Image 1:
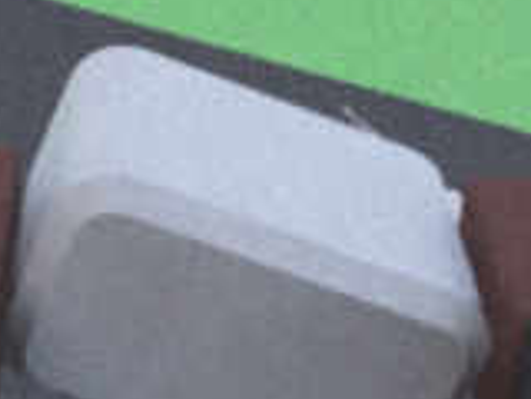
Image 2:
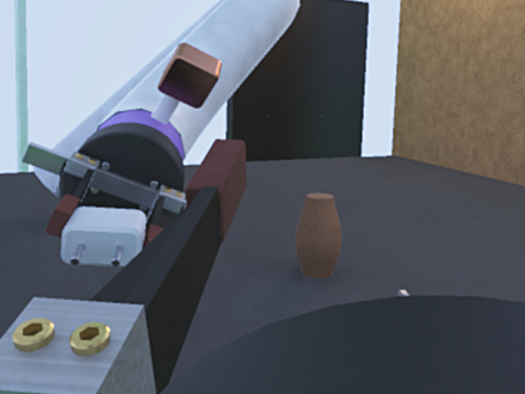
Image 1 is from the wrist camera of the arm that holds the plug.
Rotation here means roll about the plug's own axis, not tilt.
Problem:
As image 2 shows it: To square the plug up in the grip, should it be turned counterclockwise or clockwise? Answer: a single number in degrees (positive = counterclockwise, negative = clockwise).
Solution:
-18
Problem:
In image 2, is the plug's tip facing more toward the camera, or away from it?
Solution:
toward
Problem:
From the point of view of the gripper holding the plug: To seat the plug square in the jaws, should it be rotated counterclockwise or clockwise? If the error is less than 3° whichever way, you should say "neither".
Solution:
counterclockwise
